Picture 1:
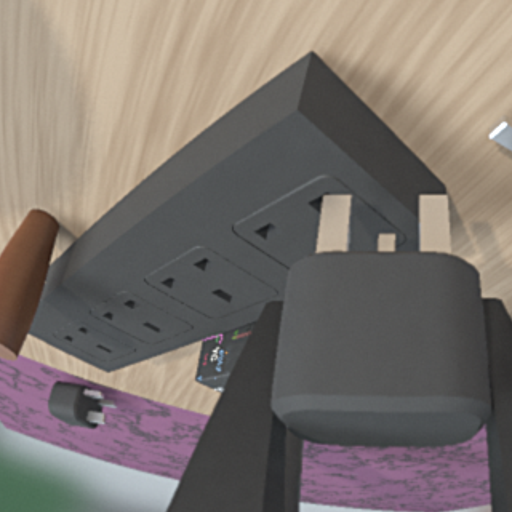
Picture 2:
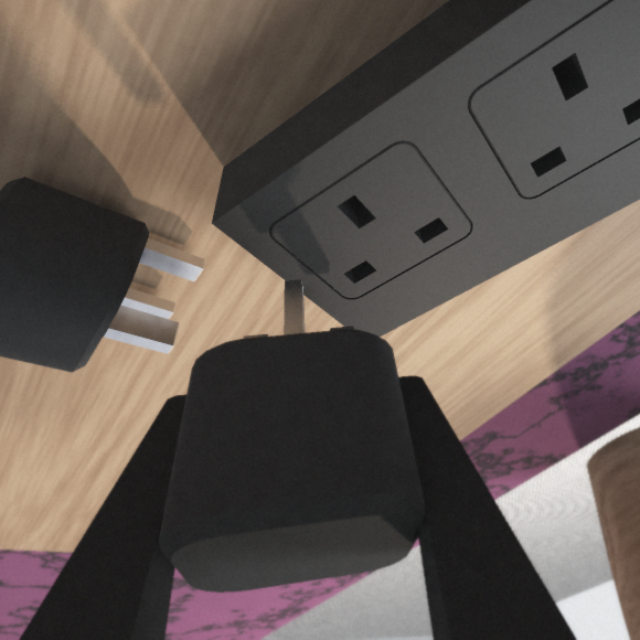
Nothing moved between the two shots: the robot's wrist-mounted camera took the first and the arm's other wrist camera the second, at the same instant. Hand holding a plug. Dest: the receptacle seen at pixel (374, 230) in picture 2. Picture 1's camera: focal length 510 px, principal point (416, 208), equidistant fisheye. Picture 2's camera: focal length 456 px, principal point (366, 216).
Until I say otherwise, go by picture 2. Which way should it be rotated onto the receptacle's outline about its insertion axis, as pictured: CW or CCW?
CCW
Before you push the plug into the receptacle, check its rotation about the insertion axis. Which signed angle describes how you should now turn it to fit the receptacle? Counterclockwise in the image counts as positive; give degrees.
+36°
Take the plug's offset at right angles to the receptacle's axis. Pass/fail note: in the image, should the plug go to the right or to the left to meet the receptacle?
To the right
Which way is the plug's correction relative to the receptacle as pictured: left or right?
Right
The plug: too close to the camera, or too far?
Too far
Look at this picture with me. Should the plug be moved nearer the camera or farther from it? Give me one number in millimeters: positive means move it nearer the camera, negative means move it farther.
+15.6 mm
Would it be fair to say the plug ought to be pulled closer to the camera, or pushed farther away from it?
pulled
